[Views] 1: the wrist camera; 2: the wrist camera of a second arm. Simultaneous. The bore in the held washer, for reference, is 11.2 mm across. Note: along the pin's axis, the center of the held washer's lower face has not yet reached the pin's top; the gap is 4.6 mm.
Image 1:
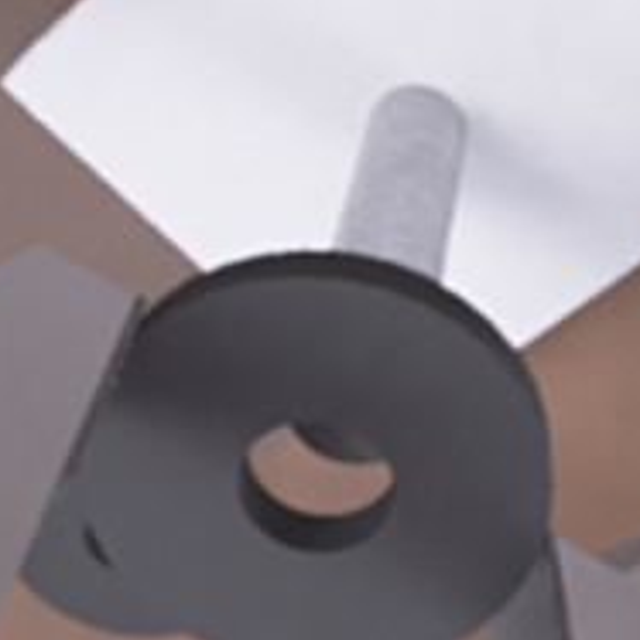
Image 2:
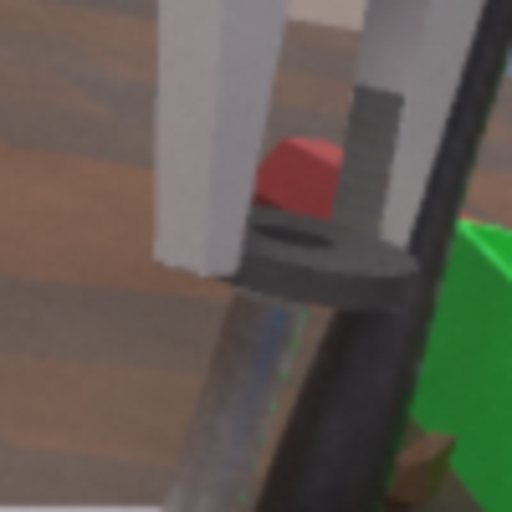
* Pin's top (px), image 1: (352, 410)
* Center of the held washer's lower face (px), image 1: (323, 451)
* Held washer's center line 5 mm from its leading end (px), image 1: (315, 489)
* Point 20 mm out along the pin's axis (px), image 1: (312, 586)
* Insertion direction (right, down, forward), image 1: [0.09, -0.51, 0.86]
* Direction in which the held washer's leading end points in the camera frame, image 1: [0.05, -0.44, 0.90]
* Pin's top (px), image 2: (271, 296)
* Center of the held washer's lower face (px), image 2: (285, 271)
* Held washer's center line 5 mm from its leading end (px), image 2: (293, 236)
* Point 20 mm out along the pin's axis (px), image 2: (315, 163)
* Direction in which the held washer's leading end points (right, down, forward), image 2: [-0.17, 0.96, 0.22]
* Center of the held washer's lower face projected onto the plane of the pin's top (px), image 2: (275, 301)
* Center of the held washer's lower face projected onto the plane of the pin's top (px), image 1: (332, 416)

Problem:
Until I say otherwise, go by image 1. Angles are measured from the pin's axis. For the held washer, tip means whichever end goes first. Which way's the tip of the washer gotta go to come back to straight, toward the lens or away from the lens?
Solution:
Toward

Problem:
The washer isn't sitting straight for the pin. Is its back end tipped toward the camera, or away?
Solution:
Toward

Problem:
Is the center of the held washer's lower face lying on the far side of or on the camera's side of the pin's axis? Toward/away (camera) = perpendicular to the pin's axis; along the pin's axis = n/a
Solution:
Far side

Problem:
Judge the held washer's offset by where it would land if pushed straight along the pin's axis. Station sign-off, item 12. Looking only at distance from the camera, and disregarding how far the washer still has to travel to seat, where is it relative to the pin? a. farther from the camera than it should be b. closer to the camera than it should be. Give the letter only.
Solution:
a

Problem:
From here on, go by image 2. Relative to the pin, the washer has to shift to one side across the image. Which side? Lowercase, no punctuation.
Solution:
left

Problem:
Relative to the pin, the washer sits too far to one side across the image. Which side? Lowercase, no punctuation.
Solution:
right
